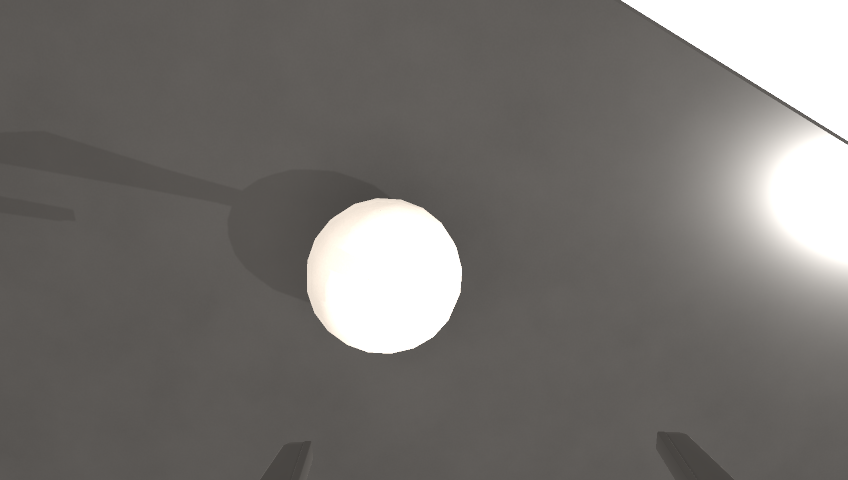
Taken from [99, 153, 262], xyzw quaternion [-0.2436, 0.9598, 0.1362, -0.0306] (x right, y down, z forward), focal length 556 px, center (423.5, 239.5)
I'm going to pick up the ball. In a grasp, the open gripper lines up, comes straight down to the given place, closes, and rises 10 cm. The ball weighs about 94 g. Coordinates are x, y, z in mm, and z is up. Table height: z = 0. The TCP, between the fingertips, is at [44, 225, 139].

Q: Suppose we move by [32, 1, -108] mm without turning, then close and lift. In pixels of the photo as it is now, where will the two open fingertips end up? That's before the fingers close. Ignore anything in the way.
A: [294, 263] and [495, 256]

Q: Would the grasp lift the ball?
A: Yes

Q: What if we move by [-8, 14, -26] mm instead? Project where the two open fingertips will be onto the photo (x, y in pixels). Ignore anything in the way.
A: [333, 440] and [617, 432]
